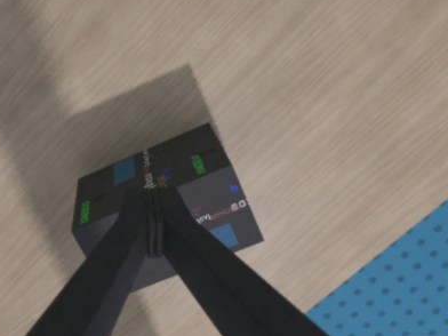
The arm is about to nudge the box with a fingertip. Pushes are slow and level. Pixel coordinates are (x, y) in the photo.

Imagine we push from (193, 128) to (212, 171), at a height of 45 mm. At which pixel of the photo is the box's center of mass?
(162, 206)

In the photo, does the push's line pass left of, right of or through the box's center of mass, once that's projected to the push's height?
Right of it

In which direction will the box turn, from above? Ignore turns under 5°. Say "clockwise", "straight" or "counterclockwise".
clockwise
